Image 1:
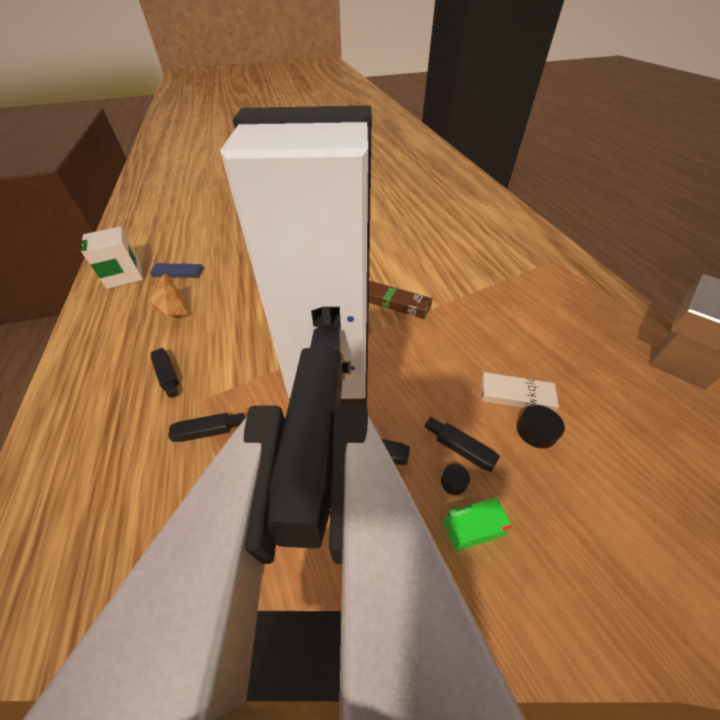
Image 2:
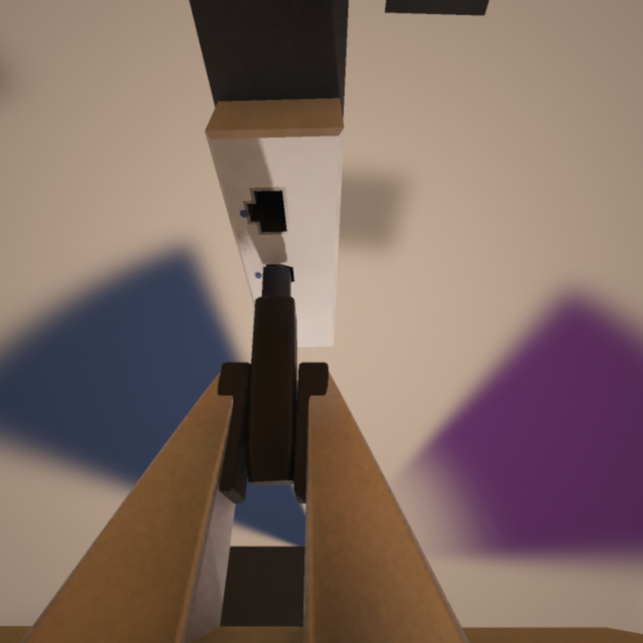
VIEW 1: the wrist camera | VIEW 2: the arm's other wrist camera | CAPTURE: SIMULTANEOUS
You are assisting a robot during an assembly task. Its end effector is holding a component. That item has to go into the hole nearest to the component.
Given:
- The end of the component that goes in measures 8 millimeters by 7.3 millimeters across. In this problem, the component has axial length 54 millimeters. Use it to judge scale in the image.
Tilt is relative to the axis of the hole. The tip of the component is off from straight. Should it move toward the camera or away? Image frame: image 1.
toward
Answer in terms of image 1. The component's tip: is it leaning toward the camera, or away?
away
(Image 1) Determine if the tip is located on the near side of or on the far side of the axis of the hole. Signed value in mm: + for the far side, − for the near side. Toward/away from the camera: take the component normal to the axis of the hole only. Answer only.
4
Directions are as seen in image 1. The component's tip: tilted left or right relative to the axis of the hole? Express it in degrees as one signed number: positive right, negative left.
3
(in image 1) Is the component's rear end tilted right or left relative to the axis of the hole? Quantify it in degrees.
3° left
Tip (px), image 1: (327, 336)
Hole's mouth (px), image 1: (326, 318)
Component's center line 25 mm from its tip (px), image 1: (316, 405)
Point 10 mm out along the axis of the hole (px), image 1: (323, 344)
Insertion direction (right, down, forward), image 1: [0.01, -0.75, 0.66]
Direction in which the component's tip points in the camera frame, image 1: [0.05, -0.68, 0.73]
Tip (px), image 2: (277, 274)
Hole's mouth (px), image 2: (280, 274)
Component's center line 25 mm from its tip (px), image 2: (276, 353)
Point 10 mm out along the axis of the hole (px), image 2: (278, 299)
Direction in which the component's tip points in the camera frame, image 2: [-0.05, -0.86, 0.51]
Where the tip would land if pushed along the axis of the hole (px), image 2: (278, 266)
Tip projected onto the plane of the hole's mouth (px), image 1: (328, 327)
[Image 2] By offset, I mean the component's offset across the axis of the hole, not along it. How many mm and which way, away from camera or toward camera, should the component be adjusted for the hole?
4 mm away from the camera.
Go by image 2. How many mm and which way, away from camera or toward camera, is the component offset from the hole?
4 mm toward the camera.
